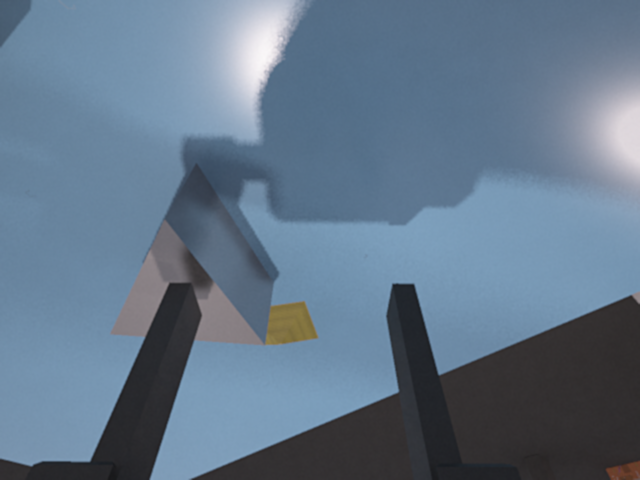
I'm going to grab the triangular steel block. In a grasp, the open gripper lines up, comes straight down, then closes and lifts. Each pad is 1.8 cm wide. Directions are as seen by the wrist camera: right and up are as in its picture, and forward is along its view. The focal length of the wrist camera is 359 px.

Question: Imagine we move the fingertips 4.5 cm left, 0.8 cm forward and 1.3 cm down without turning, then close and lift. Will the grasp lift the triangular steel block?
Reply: No.

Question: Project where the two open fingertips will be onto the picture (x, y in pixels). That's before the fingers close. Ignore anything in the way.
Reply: [89, 325] and [268, 326]

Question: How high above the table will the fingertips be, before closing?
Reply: 4.5 cm
